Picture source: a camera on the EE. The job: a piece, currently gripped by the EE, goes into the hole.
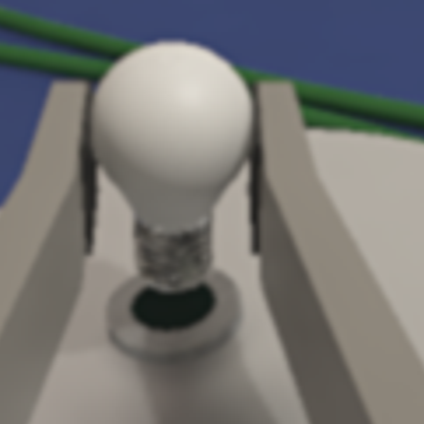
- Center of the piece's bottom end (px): (173, 264)
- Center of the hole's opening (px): (173, 303)
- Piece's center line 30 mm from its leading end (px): (171, 102)
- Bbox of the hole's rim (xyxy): [130, 276, 216, 332]
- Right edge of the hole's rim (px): (216, 296)
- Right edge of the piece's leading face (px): (211, 260)
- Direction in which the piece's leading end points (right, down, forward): [0.00, 0.84, 0.55]
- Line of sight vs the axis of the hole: 52°
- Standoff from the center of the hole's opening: 8 mm
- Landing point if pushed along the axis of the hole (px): (180, 308)
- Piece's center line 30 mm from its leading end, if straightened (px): (147, 89)

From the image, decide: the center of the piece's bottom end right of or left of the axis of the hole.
Right

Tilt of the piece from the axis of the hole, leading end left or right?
Left

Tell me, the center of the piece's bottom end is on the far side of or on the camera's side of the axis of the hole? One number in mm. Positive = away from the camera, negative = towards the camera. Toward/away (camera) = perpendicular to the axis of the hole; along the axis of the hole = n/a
-1

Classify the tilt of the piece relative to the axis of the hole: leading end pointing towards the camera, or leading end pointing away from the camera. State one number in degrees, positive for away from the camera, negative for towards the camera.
+8
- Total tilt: 9°
